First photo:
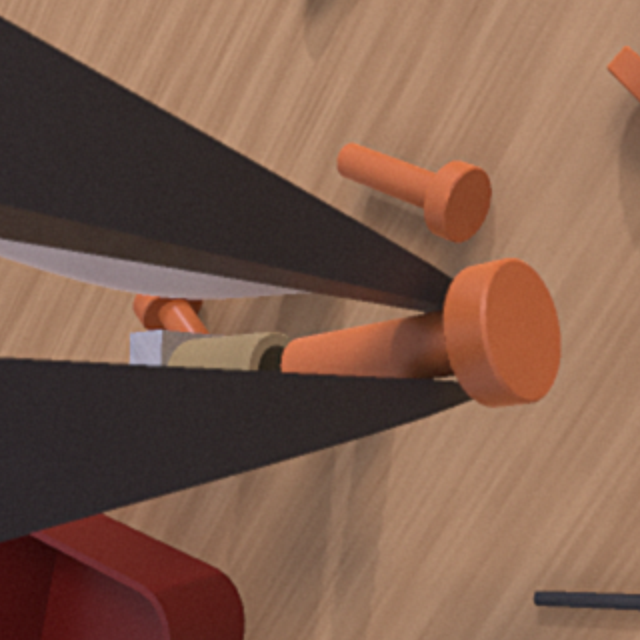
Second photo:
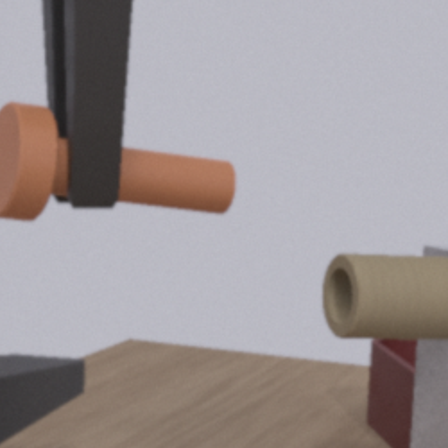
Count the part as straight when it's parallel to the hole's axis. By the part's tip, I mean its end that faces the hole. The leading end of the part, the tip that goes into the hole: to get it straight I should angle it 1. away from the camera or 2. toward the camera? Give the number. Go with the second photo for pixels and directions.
2
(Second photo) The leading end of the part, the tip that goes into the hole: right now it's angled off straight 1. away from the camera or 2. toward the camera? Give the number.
1
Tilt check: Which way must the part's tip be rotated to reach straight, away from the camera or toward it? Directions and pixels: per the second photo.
The tip must be rotated 4° toward the camera.
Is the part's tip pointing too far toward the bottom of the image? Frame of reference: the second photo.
Yes
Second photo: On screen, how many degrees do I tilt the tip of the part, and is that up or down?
4°, up
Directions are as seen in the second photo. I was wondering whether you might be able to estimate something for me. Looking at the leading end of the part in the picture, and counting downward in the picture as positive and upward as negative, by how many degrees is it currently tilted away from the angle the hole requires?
+4°
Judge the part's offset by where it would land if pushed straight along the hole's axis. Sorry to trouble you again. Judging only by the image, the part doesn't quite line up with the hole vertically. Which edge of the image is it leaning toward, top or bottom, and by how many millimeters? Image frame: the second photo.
Top, 19.9 mm
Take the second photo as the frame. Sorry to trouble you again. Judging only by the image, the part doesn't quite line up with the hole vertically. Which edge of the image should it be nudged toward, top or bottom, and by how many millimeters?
Bottom, 19.9 mm
